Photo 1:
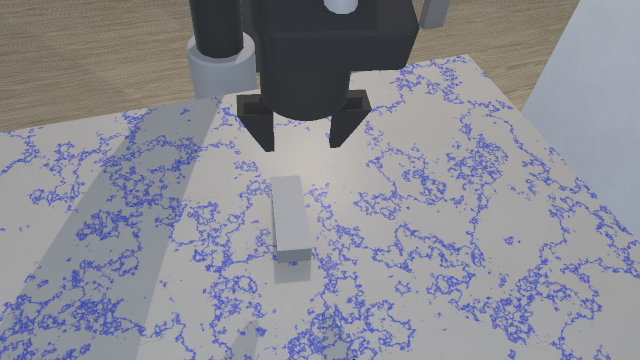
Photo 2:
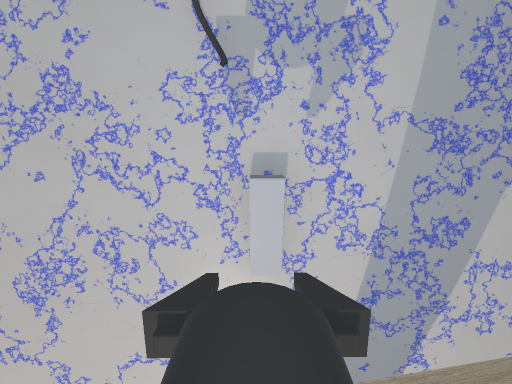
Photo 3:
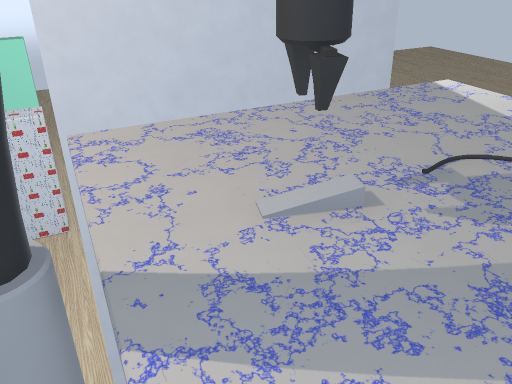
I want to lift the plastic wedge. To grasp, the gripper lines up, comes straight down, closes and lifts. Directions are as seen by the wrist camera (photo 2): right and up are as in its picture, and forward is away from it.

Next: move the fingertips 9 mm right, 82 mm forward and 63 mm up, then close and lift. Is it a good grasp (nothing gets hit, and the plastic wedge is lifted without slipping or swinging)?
Yes.

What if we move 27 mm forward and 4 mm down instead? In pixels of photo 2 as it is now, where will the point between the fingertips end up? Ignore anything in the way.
[256, 272]

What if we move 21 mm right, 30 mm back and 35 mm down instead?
[298, 367]

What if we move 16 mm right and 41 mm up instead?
[282, 212]

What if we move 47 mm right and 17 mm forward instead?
[325, 270]
